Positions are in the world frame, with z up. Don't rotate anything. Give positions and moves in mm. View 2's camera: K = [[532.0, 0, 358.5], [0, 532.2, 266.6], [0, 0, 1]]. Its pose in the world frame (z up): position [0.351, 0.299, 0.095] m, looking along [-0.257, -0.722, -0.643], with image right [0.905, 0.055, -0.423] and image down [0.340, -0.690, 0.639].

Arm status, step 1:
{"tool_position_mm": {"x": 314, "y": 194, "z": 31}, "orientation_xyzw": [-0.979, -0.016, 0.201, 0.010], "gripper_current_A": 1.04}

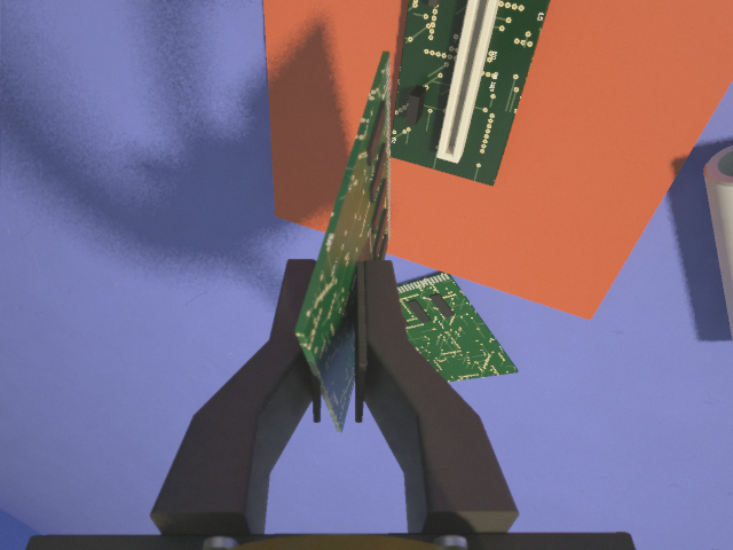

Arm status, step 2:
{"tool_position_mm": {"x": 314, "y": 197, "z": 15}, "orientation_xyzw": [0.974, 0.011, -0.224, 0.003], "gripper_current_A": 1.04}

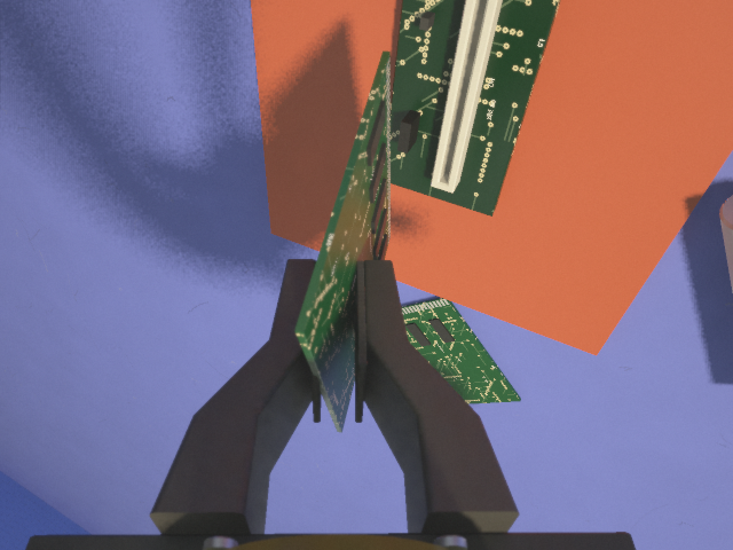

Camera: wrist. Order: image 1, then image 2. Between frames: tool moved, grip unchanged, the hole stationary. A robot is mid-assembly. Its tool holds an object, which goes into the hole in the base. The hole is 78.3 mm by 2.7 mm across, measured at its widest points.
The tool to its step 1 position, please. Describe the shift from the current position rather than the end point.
{"x": 0, "y": -3, "z": 16}

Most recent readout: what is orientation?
[0.974, 0.011, -0.224, 0.003]
